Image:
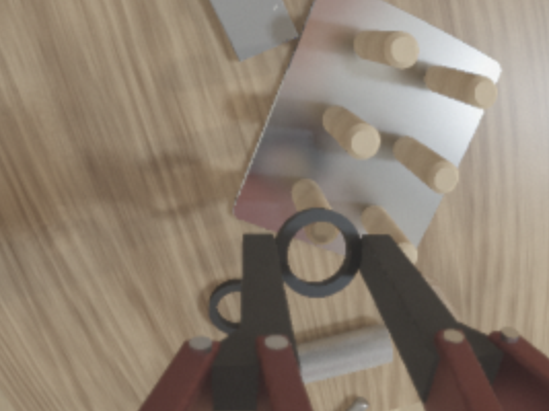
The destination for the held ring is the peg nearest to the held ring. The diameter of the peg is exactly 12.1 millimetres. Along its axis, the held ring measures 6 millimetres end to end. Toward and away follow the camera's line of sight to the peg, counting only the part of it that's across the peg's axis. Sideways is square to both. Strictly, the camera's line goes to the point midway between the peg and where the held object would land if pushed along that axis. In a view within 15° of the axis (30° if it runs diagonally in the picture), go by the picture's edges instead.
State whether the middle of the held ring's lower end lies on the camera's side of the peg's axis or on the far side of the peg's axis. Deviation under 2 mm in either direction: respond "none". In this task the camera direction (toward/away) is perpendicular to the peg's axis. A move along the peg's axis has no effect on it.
none
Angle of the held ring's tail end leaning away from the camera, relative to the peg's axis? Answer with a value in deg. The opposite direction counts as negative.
-11
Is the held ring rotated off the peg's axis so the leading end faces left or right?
left
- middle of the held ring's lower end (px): (315, 250)
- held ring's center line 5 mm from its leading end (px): (319, 254)
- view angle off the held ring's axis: 19 degrees
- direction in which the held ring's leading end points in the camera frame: [-0.08, -0.20, 0.98]
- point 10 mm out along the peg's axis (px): (329, 243)
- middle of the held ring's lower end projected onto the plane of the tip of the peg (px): (311, 239)
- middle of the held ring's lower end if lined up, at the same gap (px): (328, 242)
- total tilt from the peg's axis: 15 degrees
